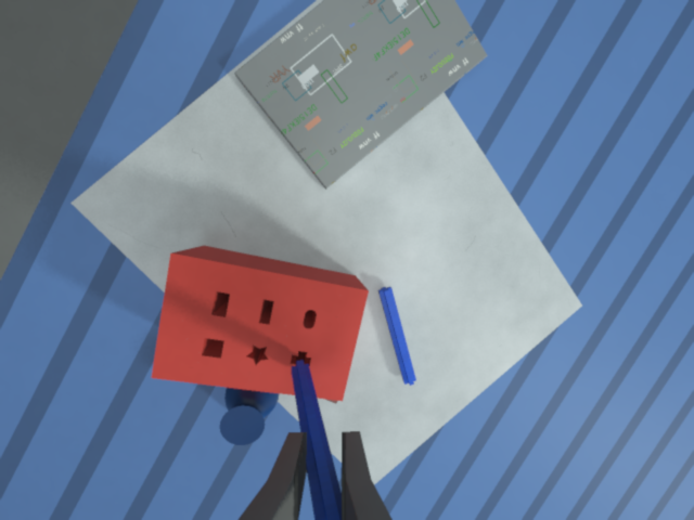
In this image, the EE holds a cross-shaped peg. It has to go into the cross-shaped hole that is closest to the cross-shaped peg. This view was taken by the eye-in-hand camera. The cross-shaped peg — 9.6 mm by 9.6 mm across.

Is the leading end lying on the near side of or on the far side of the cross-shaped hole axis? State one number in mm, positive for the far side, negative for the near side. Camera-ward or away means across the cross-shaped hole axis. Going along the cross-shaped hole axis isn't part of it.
2.1

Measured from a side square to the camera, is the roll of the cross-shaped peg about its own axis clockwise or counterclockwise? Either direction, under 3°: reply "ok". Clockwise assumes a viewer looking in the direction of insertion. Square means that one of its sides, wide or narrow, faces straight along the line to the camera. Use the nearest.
clockwise

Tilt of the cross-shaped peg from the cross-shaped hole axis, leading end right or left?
left

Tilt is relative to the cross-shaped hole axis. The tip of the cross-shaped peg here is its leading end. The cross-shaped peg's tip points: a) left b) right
a

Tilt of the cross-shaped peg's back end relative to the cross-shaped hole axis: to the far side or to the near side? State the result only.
far side

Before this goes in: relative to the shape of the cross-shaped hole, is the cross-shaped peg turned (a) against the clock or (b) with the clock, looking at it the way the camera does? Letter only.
a

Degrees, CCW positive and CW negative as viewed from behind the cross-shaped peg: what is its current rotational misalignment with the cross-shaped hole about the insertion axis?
12.4°
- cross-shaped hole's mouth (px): [300, 360]
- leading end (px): [299, 367]
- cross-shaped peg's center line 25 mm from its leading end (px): [306, 402]
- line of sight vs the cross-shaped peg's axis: 39.4°
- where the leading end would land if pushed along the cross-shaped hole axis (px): [299, 364]
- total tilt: 13.6°
